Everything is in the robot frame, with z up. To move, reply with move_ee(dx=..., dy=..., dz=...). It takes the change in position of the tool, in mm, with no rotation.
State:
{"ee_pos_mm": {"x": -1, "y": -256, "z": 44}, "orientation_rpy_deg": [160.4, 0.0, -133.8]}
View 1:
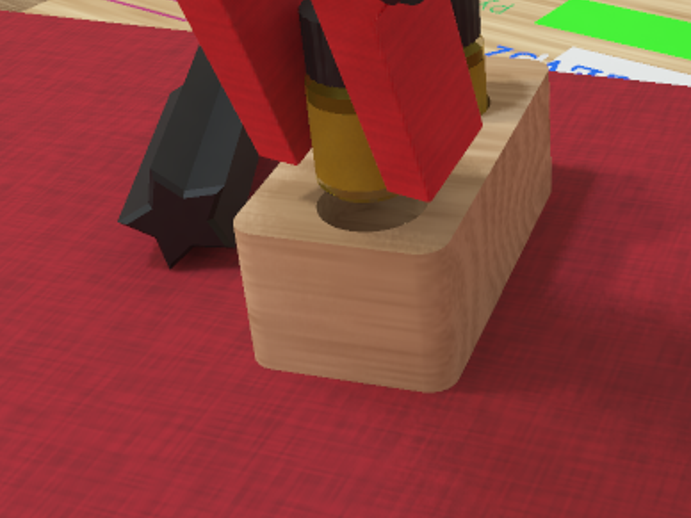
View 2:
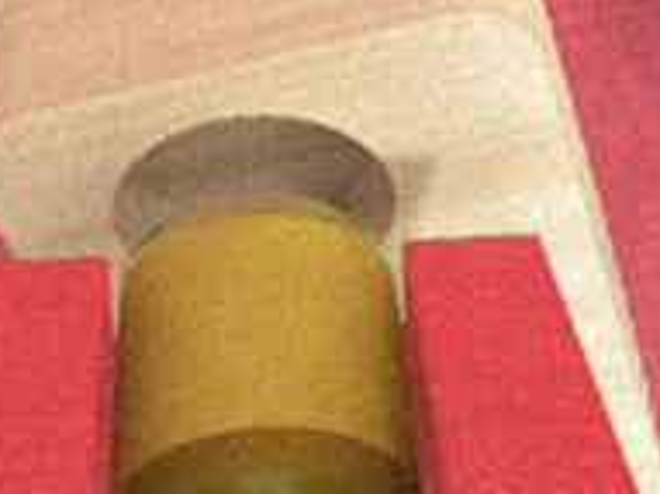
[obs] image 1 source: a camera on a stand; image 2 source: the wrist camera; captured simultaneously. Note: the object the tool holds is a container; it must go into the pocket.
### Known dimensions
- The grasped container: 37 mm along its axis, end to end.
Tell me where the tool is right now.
{"x": -1, "y": -256, "z": 44}
